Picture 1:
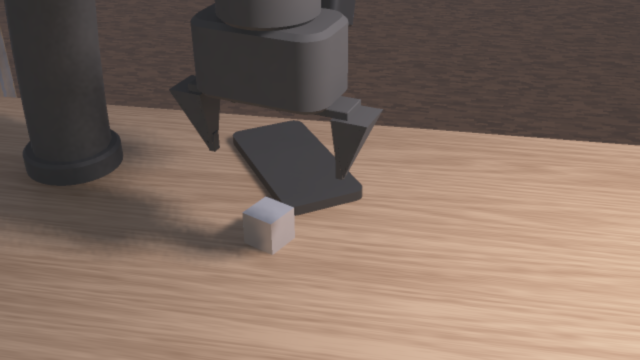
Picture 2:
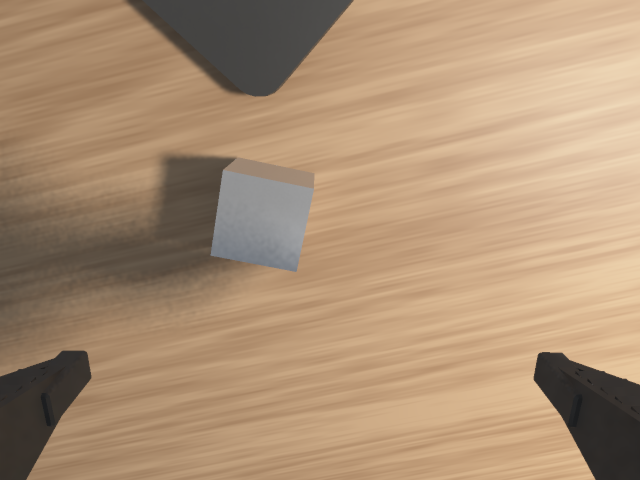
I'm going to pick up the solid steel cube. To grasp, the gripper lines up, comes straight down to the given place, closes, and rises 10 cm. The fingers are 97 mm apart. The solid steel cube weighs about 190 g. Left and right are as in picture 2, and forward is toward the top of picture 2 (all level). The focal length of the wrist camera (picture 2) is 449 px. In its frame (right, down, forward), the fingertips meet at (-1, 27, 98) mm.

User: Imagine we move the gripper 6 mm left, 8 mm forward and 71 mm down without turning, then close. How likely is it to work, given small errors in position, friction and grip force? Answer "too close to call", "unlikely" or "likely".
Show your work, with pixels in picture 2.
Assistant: Open fingertips: (163, 231) and (430, 233)
Their height above the table: 13 mm
Way in: clear.
The fingers overlap it by 16 mm from their tips.
Width at the pads: 28 mm
Once gripped, the pads press on it head-on.
Weight: about 190 g
Center of mass: (265, 211), 8 mm horizontally from the middle of where it's gripped
The pads can hold that.
Answer: likely

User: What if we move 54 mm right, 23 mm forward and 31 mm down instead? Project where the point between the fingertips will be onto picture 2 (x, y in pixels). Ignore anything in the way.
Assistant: (512, 224)

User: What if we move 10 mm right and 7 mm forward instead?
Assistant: (362, 337)

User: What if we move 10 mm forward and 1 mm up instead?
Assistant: (313, 326)
